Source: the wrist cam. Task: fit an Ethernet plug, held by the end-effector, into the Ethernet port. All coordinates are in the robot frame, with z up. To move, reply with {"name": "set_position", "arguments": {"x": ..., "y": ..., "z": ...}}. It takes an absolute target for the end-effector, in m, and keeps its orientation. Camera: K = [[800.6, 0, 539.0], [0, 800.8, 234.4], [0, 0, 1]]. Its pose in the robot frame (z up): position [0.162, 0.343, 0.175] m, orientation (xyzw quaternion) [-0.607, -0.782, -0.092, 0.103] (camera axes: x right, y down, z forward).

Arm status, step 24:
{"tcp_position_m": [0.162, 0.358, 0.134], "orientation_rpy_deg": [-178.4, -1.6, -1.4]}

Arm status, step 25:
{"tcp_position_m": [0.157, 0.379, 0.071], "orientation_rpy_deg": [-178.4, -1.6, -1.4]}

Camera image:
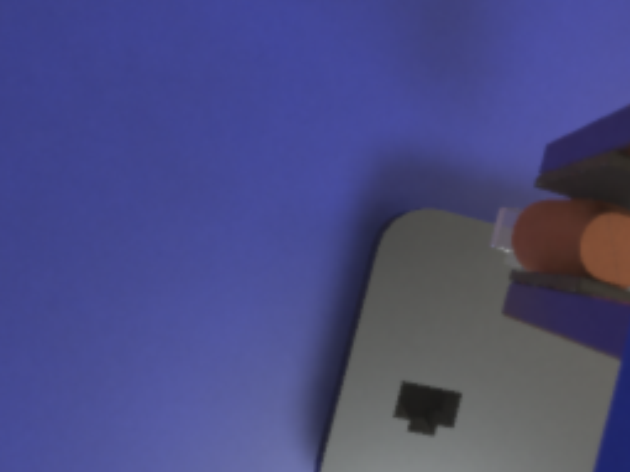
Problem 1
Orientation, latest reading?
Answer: [-178.4, -1.6, -1.4]

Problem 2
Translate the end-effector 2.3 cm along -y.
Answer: {"name": "set_position", "arguments": {"x": 0.157, "y": 0.356, "z": 0.071}}

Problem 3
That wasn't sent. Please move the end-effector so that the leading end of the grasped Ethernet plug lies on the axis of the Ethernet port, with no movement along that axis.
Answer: {"name": "set_position", "arguments": {"x": 0.193, "y": 0.375, "z": 0.071}}

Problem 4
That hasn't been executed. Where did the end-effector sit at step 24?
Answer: [0.162, 0.358, 0.134]
